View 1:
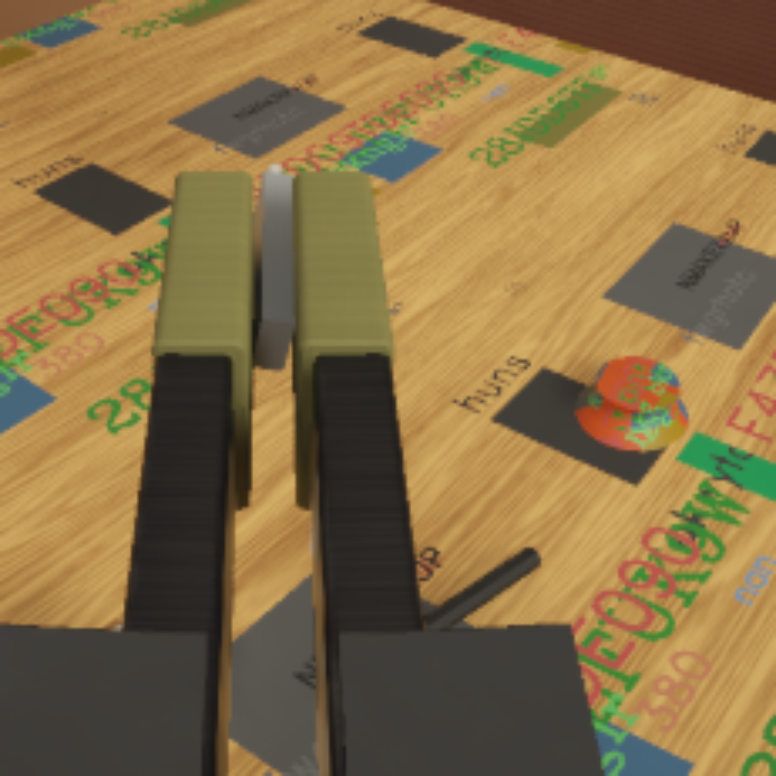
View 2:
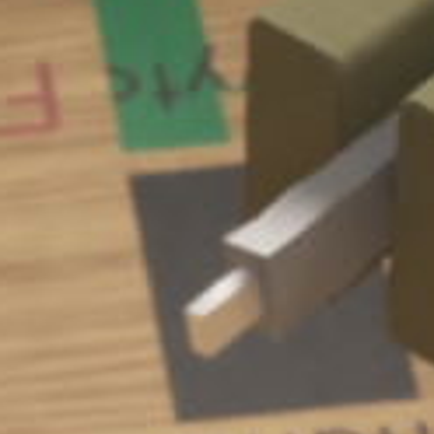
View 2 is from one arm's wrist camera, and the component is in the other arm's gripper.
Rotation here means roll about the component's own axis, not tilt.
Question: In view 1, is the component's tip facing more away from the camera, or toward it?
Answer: Away

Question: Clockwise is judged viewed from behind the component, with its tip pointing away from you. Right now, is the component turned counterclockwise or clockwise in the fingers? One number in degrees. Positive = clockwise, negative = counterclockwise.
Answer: 11

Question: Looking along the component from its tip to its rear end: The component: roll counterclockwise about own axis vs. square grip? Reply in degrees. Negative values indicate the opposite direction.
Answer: 11
